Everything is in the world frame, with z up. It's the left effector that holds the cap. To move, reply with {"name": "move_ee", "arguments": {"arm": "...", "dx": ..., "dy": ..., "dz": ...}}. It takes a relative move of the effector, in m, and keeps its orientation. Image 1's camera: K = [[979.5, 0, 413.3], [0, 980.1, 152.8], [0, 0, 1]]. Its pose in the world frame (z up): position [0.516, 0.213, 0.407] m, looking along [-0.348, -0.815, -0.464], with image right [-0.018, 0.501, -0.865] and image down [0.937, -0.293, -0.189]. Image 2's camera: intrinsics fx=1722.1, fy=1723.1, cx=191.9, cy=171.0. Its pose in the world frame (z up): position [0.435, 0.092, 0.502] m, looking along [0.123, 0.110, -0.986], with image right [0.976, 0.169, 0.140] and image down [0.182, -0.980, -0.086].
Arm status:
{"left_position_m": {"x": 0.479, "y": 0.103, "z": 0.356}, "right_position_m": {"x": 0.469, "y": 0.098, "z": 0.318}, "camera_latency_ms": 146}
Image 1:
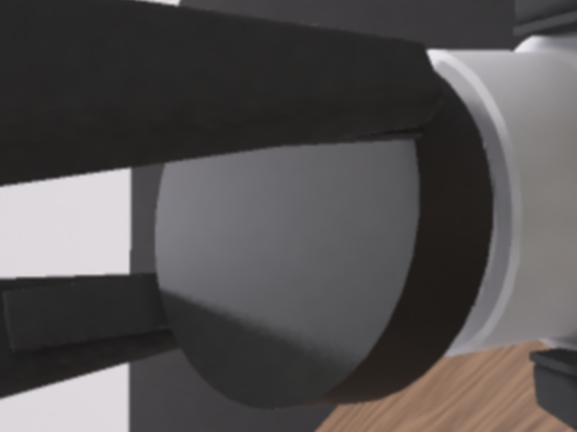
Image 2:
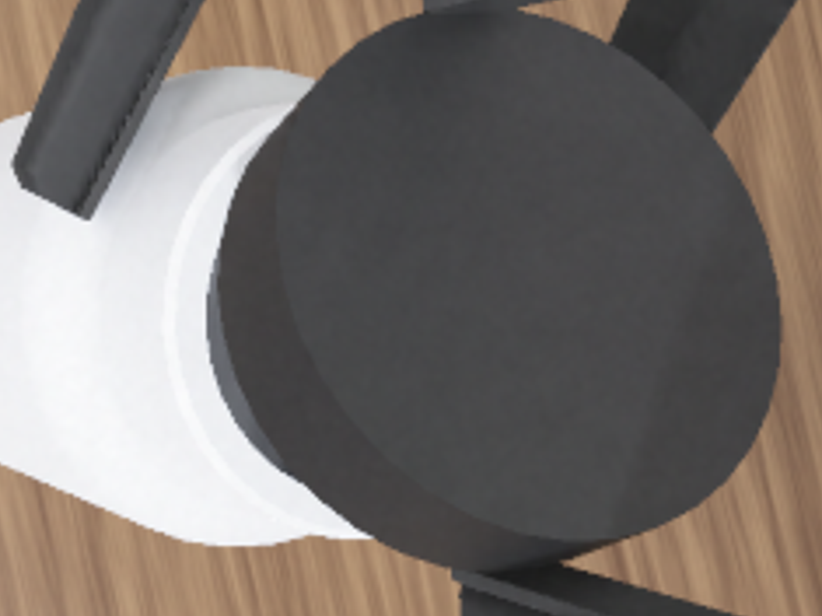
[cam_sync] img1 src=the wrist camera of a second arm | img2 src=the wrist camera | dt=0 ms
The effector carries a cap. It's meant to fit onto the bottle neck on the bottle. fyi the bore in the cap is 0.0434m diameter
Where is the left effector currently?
{"x": 0.479, "y": 0.103, "z": 0.356}
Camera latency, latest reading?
146 ms
